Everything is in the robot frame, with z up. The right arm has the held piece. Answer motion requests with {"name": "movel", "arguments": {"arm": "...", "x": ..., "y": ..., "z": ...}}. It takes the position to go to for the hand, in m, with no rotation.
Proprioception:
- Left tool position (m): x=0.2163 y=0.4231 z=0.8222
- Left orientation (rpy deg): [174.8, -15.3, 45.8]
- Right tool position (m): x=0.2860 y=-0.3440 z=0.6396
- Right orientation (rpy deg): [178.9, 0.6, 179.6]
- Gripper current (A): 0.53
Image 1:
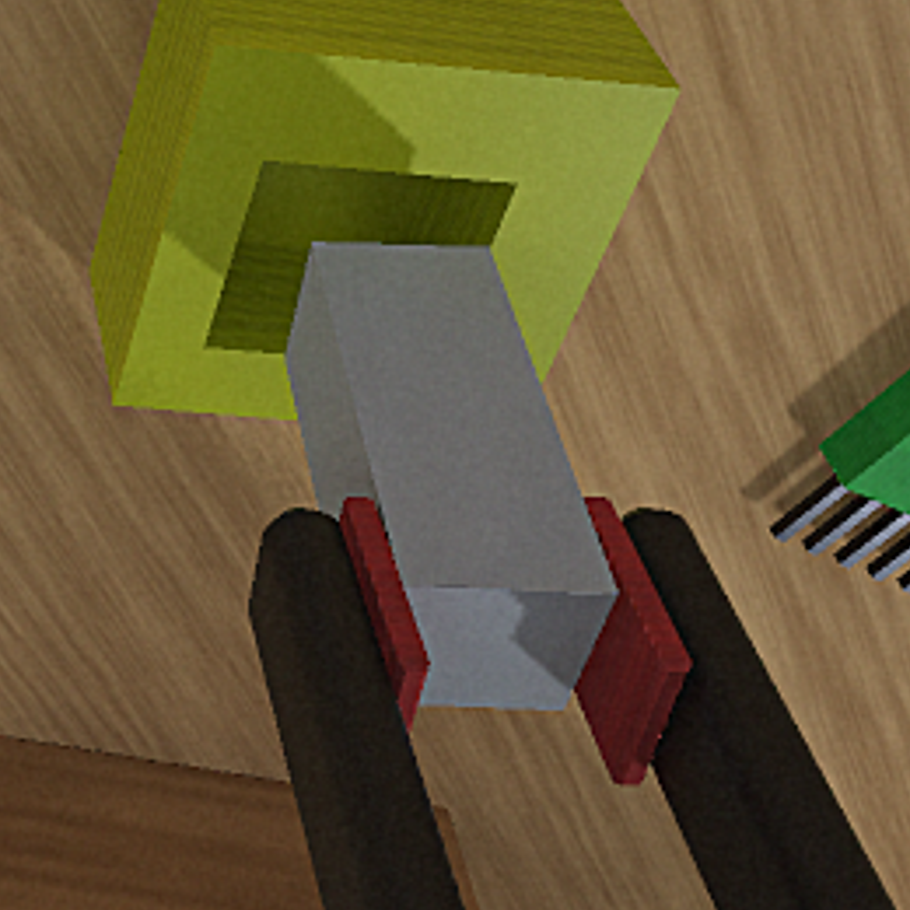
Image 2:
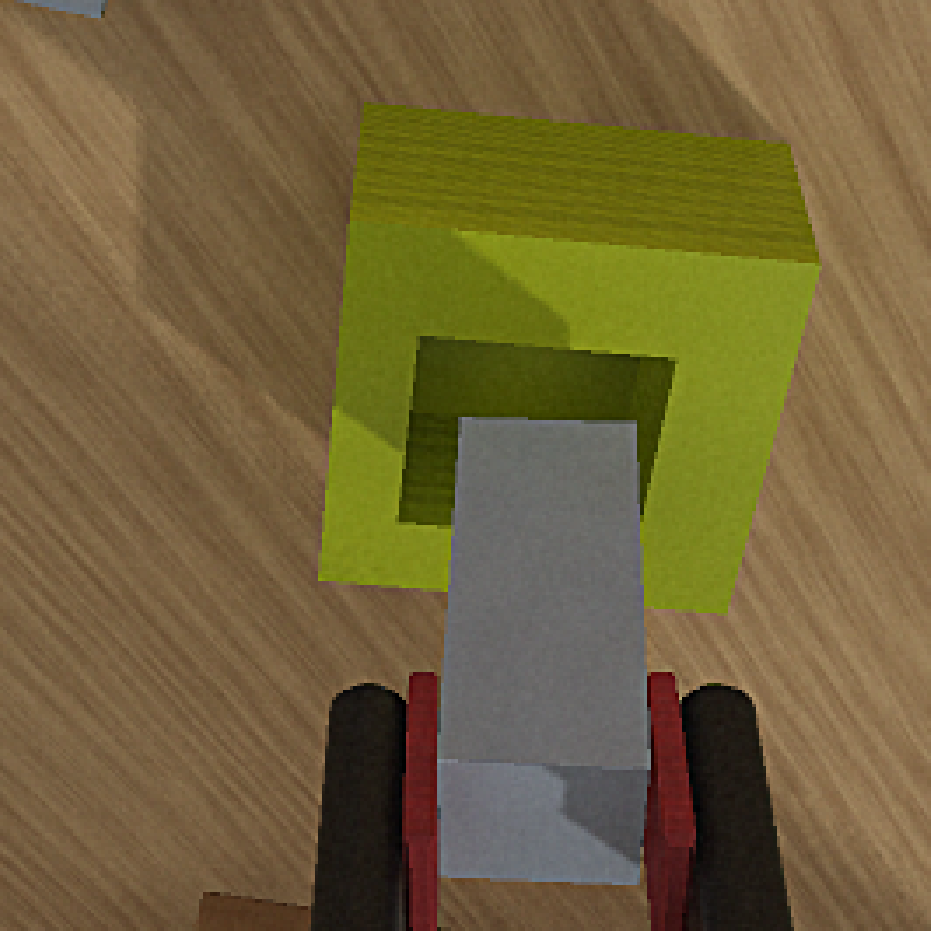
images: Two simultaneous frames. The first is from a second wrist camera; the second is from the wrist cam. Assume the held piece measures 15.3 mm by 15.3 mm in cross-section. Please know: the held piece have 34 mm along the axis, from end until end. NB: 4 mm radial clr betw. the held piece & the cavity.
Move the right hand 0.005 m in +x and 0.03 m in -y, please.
{"name": "movel", "arguments": {"arm": "right", "x": 0.2910, "y": -0.3740, "z": 0.6396}}
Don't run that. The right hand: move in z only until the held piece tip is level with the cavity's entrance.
{"name": "movel", "arguments": {"arm": "right", "x": 0.2860, "y": -0.3440, "z": 0.6344}}
